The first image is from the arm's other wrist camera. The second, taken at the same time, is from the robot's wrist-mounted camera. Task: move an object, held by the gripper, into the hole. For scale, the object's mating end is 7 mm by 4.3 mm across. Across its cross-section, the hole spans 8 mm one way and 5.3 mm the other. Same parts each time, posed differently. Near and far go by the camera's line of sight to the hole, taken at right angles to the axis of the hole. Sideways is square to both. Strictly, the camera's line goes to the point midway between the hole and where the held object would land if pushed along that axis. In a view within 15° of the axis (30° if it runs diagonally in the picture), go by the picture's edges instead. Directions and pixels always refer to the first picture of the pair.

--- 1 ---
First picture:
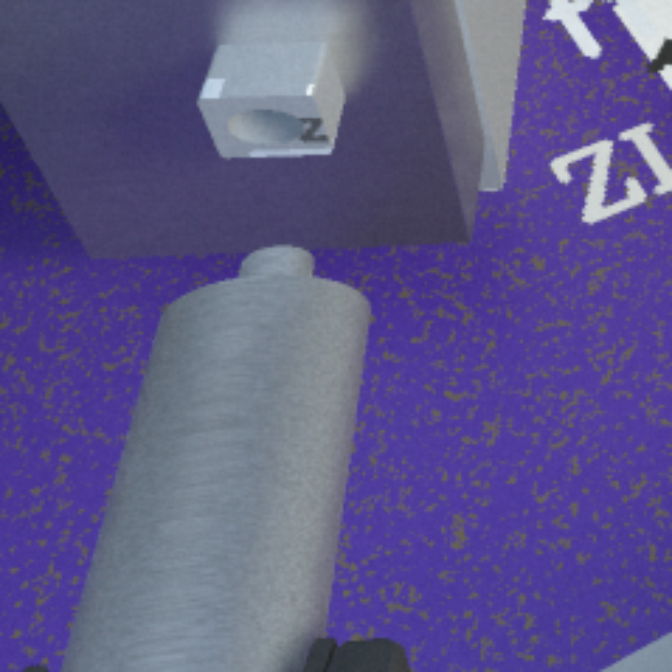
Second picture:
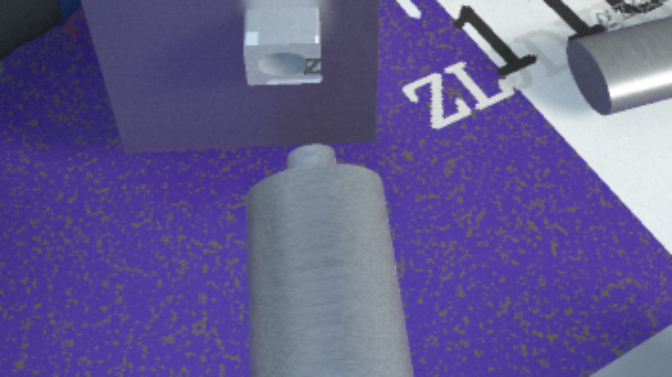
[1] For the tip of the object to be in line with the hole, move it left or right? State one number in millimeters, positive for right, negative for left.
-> -4.6
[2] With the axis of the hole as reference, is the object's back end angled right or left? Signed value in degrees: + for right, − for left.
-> 2
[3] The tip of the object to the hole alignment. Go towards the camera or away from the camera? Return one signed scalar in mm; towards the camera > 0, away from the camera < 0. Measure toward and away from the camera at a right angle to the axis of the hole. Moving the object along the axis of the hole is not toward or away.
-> 0.4

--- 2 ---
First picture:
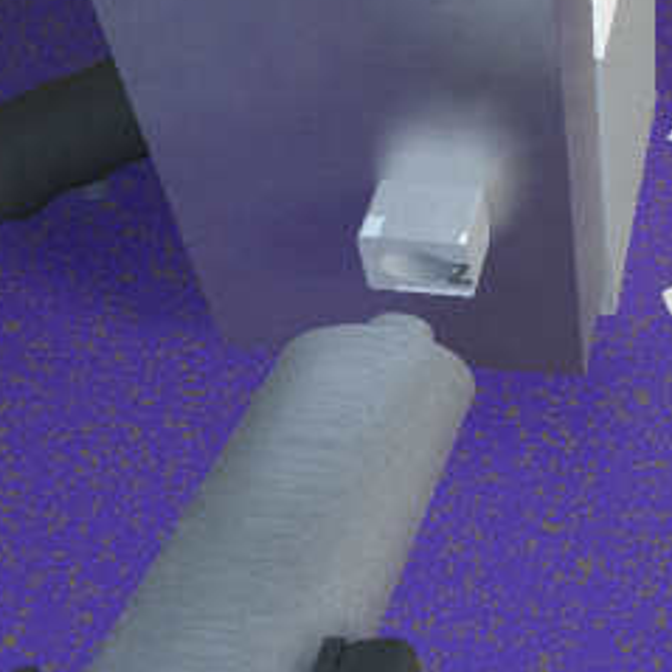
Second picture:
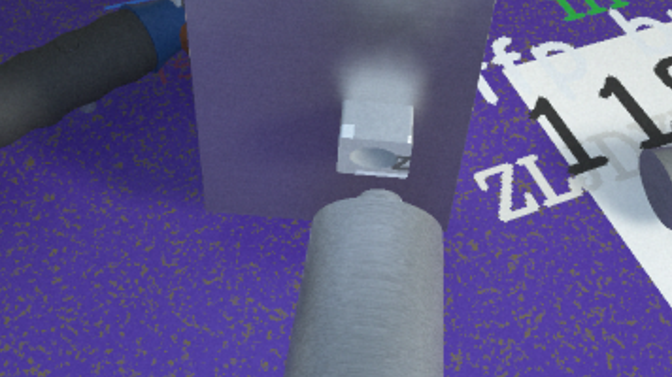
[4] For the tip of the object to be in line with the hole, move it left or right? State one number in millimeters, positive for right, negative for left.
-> -0.5
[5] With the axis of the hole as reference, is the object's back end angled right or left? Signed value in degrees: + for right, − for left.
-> -6
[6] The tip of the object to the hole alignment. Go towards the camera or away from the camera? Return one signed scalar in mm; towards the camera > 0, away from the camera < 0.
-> -2.9

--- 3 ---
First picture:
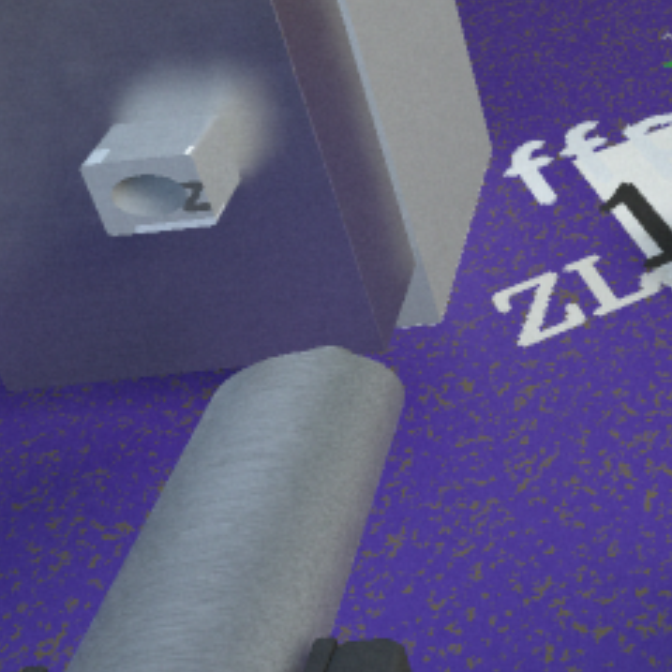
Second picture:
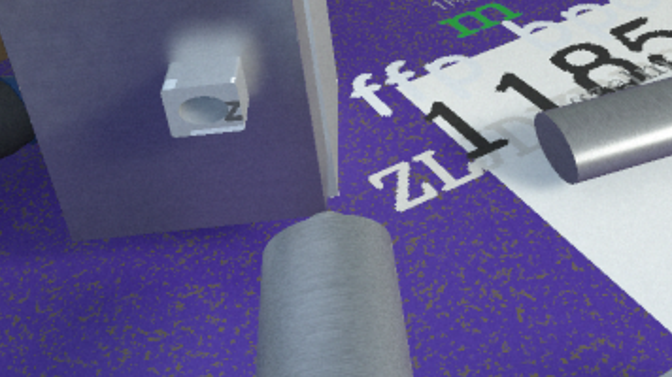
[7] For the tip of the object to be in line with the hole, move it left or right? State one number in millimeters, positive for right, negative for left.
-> -23.6
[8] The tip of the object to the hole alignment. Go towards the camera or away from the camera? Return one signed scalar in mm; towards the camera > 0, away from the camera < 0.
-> 1.8

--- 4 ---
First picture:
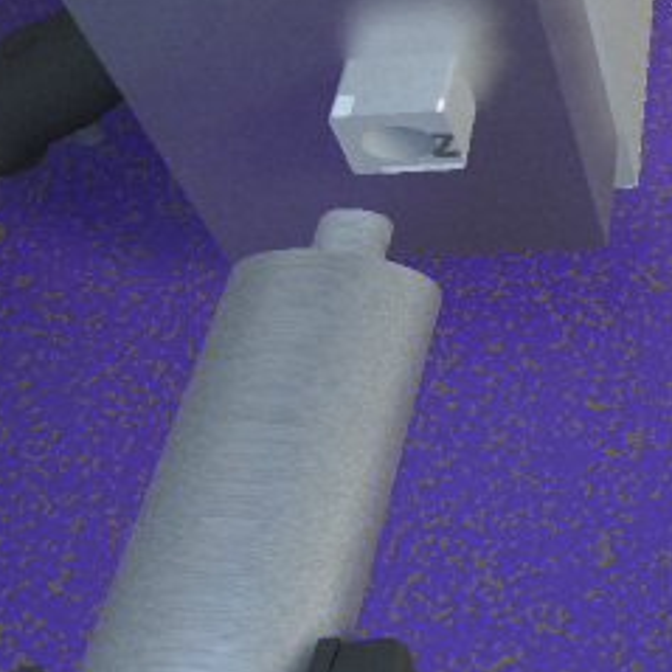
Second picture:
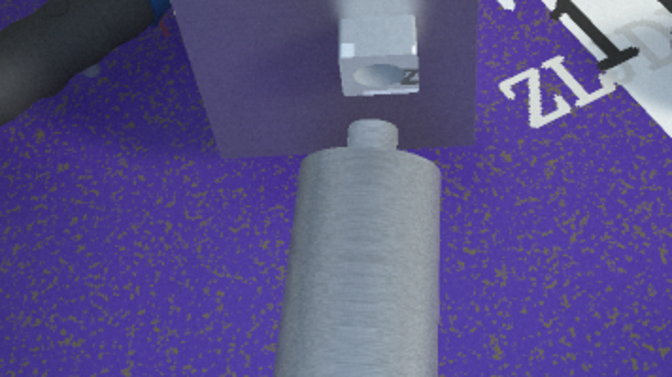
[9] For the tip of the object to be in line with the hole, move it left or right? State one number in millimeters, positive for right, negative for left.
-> 1.9
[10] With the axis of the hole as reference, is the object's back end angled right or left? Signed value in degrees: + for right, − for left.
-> -3
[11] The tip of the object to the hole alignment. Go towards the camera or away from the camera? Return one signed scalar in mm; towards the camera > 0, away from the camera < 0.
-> -1.7
